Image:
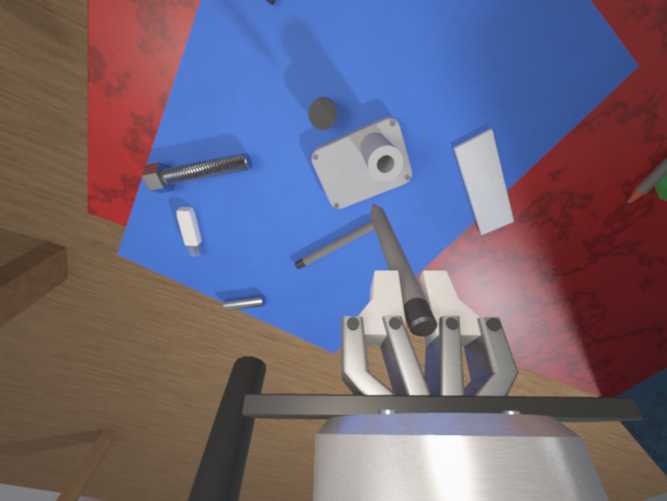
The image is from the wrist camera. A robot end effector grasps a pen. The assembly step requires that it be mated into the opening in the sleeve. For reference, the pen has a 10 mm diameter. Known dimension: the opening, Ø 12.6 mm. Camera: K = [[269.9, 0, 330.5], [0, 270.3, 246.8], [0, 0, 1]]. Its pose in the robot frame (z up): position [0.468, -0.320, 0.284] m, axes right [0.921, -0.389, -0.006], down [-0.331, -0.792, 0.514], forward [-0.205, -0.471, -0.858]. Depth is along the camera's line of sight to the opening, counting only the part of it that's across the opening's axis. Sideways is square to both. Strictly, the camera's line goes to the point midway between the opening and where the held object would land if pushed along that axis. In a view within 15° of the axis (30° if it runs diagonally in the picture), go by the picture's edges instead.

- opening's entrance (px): (385, 164)
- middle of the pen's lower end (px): (373, 203)
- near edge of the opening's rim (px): (382, 156)
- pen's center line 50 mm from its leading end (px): (386, 236)
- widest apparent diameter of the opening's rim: 19 px
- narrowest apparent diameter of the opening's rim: 17 px
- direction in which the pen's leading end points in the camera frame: [-0.02, -0.51, 0.86]
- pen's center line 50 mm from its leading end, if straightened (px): (384, 236)
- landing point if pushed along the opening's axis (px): (372, 200)
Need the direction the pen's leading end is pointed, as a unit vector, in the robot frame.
[-0.02, 0.01, -1.00]
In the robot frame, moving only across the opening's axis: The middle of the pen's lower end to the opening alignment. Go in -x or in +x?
+x
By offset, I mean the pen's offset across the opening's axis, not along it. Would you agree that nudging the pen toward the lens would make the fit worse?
No
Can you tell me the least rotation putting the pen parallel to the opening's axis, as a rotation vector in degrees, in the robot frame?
[-1, -1, 0]
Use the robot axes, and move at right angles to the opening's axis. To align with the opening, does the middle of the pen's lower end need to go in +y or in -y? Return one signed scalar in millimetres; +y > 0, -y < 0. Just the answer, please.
22.1
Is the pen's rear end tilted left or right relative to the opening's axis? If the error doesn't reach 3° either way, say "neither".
neither
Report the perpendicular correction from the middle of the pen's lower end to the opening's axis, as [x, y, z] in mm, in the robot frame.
[17.5, 22.1, 0.0]
